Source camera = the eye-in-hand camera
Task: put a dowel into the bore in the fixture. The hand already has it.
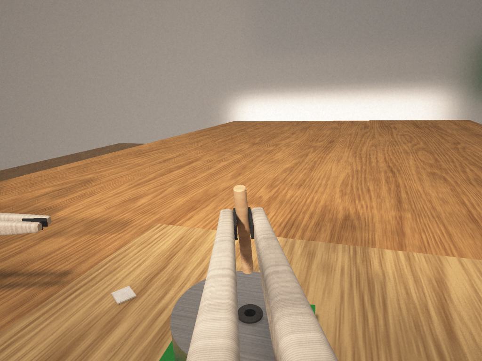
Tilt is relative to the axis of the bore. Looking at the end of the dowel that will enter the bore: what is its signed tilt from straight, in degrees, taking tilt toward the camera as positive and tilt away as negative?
-12°
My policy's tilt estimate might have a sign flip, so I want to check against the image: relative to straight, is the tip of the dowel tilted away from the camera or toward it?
The tip is tilted away from the camera.
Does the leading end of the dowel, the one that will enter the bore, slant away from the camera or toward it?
away
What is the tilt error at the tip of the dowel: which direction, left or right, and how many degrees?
Right, 2°
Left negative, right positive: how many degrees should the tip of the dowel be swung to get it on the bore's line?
-2°
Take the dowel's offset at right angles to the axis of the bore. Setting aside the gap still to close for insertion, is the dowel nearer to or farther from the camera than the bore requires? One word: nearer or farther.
nearer
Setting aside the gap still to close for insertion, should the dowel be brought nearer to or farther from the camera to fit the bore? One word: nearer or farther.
farther
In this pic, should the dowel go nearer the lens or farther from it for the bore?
Farther
